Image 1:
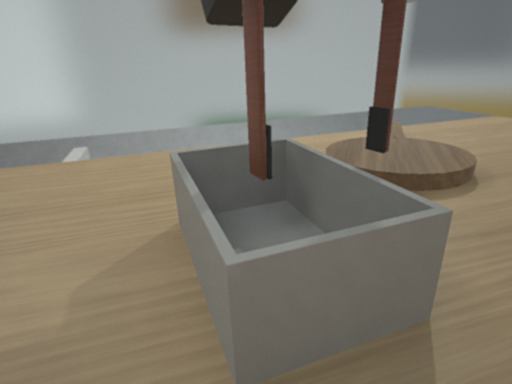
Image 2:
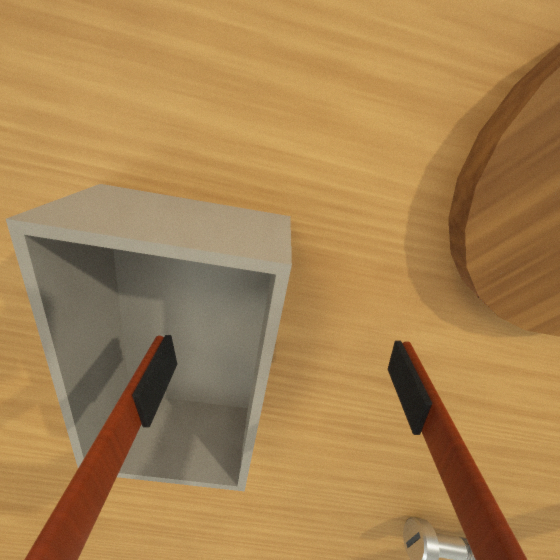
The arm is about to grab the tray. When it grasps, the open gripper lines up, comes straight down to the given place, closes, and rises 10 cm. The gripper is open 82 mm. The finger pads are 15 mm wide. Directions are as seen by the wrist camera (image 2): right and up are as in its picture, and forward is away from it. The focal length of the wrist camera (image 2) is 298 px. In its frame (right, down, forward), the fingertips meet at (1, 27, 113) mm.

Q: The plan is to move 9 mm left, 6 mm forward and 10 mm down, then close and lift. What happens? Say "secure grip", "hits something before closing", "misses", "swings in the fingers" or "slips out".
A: secure grip

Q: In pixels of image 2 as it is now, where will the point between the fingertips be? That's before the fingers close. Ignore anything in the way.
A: (260, 372)

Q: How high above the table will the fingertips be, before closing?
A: 40 mm
